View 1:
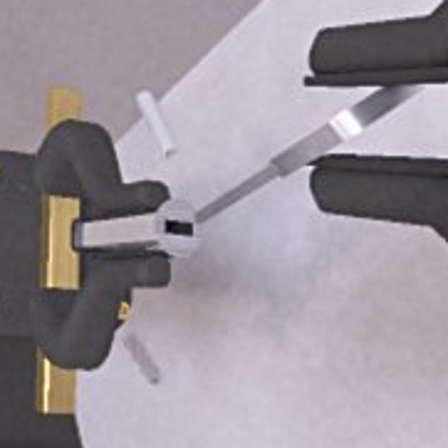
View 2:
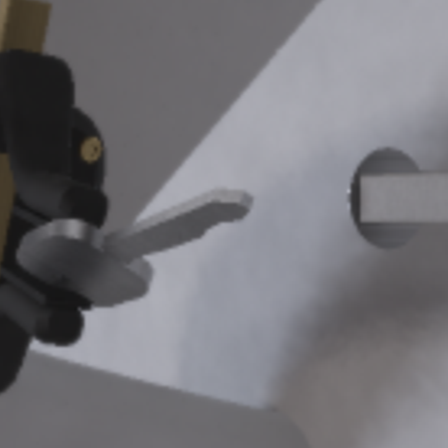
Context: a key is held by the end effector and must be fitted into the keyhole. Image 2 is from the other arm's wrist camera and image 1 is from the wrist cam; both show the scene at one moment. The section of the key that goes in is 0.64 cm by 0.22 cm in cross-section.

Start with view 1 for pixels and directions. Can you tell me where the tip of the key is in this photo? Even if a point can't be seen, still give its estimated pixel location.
[198, 218]
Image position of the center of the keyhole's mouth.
[179, 228]
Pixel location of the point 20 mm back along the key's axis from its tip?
[262, 177]
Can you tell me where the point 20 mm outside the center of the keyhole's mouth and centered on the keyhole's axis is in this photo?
[245, 220]
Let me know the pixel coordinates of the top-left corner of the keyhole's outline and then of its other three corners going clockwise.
[164, 219], [193, 222], [193, 236], [164, 233]
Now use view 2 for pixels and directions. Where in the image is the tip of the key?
[247, 200]
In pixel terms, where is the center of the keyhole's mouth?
[388, 198]
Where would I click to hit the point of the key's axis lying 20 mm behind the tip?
[156, 236]
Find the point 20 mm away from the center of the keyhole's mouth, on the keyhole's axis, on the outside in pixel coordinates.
[280, 200]
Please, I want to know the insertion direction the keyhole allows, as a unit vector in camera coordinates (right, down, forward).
[0.40, 0.00, -0.92]
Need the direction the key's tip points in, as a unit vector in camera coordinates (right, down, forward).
[0.47, -0.26, -0.85]
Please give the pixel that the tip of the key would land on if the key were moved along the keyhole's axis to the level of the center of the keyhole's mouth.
[336, 199]
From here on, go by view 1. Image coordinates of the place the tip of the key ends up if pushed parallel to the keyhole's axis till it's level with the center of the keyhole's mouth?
[146, 224]
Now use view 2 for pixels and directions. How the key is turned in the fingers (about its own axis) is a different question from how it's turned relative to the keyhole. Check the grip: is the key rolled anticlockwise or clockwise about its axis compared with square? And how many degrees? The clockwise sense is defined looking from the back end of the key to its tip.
anticlockwise, 25.2 deg
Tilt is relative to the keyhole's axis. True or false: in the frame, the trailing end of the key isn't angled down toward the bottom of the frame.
False
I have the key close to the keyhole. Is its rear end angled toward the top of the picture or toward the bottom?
Bottom
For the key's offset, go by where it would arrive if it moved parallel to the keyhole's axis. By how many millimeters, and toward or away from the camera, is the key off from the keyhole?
8.2 mm toward the camera.
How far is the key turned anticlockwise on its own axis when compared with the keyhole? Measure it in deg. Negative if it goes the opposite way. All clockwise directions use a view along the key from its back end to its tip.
32.0
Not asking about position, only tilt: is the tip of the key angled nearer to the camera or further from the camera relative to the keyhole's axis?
further
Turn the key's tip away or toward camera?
toward
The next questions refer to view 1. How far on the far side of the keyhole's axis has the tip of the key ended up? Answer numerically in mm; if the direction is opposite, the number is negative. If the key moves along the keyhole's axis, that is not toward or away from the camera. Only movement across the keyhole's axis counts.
-8.1
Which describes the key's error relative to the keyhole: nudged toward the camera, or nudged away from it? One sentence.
It's nudged toward the camera.
